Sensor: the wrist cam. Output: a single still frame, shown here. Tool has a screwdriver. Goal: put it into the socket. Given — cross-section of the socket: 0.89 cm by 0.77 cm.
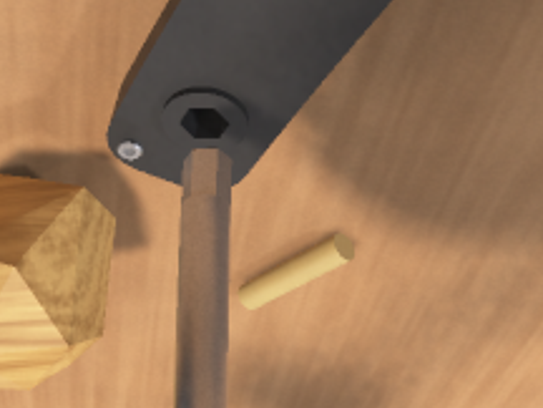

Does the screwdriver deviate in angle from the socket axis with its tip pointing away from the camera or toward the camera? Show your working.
If it were straight, the screwdriver would be seen about 47° from end-on
It's seen about 55° from end-on
Its tail end leans 55 - 47 = 8° away from the camera, so its tip points toward the camera
=> Toward
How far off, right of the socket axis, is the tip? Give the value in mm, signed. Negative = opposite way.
1.8
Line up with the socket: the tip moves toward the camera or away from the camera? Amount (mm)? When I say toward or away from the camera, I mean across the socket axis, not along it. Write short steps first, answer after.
Tip at (207, 158), socket at (204, 123)
Gap along the axis ≈ 11.3 mm
Pushed straight in, it lands at (217, 113)
Its miss has a component of 12.6 px toward the camera
Scale that way ≈ 3.97 px/mm
Offset = 12.6 / 3.97 = 3.2 mm
=> Away, 3.2 mm
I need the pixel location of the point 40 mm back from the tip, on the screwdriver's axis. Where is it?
(200, 375)
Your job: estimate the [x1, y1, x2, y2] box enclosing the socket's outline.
[180, 108, 228, 138]
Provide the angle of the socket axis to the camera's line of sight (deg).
45°
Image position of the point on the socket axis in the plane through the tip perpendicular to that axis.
(194, 168)
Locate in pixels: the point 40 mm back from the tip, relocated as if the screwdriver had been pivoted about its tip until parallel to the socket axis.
(168, 355)
